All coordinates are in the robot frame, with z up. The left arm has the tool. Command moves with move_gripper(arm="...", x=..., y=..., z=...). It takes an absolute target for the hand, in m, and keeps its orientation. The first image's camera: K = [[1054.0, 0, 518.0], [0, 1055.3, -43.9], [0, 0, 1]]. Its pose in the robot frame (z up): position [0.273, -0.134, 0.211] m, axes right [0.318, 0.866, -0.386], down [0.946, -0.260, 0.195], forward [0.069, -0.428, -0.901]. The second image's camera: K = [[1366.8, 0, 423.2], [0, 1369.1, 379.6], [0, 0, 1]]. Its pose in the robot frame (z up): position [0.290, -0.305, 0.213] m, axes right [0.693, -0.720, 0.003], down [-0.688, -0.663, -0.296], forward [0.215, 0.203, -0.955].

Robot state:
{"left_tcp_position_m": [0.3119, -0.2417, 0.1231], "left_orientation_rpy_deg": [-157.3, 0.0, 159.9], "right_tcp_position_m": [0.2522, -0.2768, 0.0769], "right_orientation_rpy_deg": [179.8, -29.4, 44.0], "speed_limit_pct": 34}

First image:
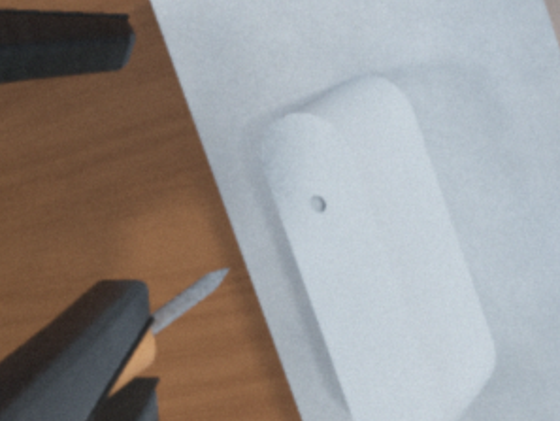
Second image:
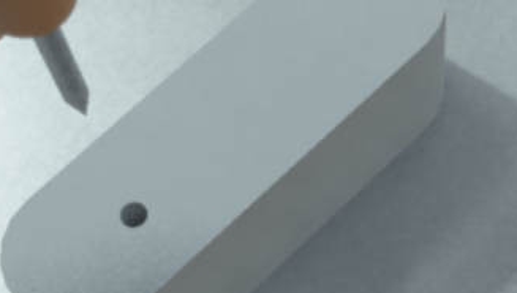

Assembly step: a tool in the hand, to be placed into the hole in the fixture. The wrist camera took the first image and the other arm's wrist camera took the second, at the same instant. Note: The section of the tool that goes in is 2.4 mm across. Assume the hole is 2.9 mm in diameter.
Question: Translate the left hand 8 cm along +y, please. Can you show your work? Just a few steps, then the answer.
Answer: Now at [0.3119, -0.2417, 0.1231]
Move by [0.0000, 0.0800, 0.0000]
x: 0.3119 + 0.0000 = 0.3119
y: -0.2417 + 0.0800 = -0.1617
z: 0.1231 + 0.0000 = 0.1231
Answer: move_gripper(arm="left", x=0.3119, y=-0.1617, z=0.1231)
